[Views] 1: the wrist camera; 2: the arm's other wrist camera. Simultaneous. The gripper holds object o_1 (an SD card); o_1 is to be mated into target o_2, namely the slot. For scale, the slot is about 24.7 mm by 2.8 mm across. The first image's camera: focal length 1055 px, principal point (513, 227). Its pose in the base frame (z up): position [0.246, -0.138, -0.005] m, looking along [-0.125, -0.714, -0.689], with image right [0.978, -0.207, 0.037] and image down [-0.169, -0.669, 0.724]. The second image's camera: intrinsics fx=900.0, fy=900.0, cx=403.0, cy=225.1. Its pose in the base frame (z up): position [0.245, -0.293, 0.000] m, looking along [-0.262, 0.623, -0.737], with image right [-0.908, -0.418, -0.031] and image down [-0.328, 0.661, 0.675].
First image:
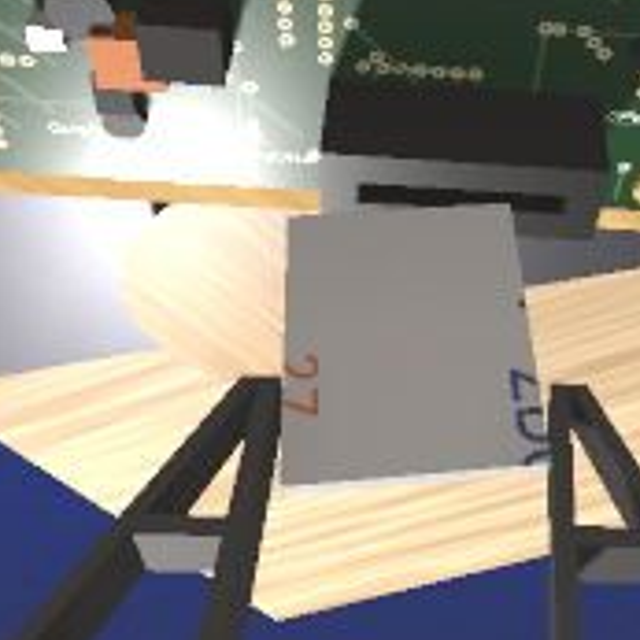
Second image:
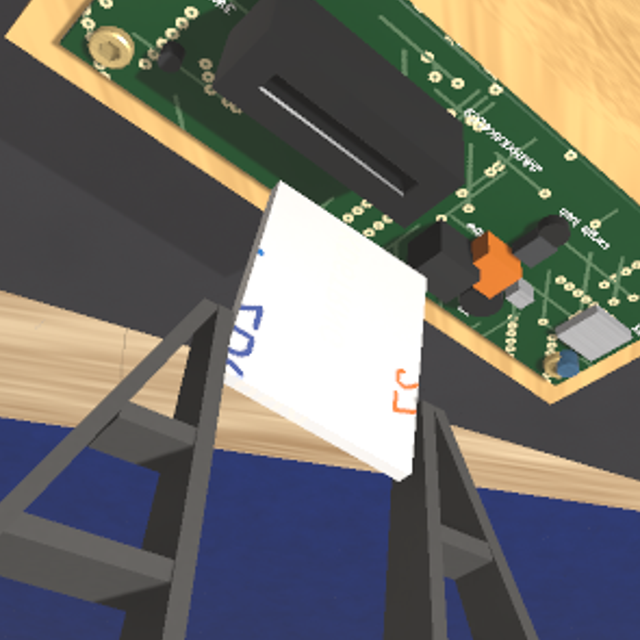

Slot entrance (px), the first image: (462, 199)
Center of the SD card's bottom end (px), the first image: (400, 214)
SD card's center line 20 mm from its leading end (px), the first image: (410, 367)
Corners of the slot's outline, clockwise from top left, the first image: (358, 184), (566, 197), (562, 213), (358, 201)
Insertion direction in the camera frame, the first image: [-0.04, -0.72, 0.69]
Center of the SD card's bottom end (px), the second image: (351, 234)
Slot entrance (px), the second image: (342, 137)
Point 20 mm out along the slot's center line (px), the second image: (328, 243)
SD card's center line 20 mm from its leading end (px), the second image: (330, 344)
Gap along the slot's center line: 9 mm
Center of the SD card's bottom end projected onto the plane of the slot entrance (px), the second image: (356, 191)
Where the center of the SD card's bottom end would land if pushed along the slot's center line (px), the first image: (403, 160)
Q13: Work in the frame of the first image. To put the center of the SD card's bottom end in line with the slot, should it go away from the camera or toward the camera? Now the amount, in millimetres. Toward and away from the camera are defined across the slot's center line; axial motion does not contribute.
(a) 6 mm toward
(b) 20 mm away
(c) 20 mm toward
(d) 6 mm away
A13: d
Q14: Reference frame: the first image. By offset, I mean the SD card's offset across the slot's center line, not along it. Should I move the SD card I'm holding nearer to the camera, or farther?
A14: I should move it farther.
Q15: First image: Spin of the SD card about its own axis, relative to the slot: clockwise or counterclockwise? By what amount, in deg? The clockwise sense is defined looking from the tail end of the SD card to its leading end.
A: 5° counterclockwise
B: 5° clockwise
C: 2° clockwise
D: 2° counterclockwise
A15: A
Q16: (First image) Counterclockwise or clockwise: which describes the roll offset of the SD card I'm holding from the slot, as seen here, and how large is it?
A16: Counterclockwise, 5°.
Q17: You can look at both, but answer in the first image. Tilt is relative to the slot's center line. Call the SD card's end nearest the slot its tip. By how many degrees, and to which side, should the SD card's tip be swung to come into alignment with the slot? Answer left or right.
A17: 5 degrees, right
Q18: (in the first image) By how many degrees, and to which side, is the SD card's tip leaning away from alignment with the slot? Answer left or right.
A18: 5 degrees, left
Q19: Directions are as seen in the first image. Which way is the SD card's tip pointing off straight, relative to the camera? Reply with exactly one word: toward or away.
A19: toward
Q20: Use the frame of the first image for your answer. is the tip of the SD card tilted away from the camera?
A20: no
